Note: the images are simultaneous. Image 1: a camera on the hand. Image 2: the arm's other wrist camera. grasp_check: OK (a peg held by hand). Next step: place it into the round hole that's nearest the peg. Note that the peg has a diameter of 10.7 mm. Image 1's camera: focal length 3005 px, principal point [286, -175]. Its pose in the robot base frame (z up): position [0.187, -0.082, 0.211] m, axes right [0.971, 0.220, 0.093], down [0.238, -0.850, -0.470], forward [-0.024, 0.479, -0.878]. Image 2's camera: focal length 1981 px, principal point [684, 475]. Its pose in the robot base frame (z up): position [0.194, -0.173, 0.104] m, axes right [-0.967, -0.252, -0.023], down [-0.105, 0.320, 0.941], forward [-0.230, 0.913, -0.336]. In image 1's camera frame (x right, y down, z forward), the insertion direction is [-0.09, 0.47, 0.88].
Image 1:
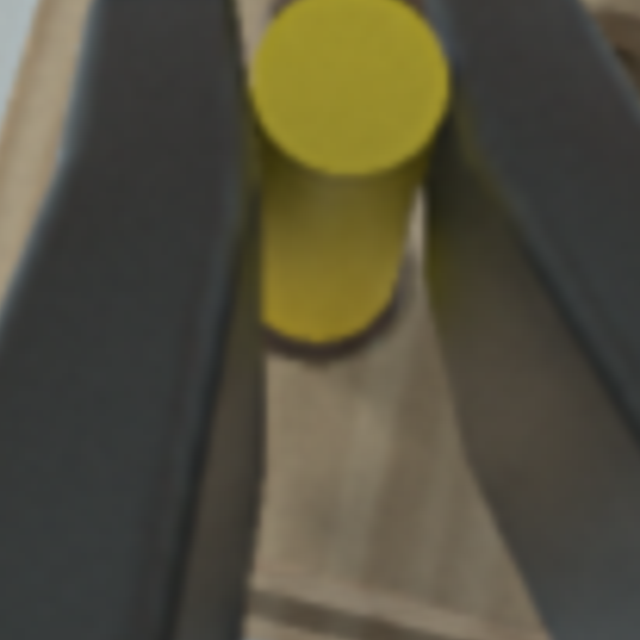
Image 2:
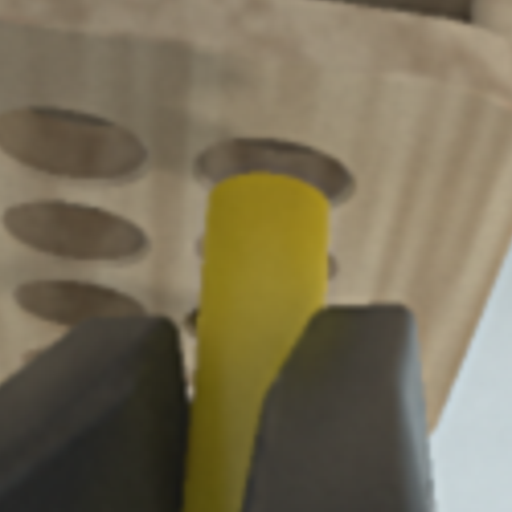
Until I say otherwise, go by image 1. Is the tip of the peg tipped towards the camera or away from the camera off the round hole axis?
Away
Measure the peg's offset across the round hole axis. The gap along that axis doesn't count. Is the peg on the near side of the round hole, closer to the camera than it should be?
Yes
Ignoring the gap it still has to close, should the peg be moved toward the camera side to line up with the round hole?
No
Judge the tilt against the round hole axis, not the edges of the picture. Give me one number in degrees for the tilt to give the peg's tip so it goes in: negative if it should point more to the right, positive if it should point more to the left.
+2°
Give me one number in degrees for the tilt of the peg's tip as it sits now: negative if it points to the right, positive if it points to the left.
-2°
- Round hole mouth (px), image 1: [311, 265]
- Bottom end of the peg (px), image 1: [317, 260]
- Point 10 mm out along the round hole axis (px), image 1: [327, 211]
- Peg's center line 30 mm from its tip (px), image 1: [341, 122]
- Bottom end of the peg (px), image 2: [268, 206]
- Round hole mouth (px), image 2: [274, 177]
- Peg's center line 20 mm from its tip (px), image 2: [256, 407]
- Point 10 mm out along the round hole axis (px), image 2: [263, 278]
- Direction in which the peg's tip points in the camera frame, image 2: [-0.04, -0.91, 0.41]
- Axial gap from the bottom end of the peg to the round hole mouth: 3.4 mm
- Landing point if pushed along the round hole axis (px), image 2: [272, 172]
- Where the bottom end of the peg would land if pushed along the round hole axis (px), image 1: [312, 277]
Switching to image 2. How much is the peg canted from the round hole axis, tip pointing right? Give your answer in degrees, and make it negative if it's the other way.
-2
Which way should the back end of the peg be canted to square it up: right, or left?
It should be canted left.
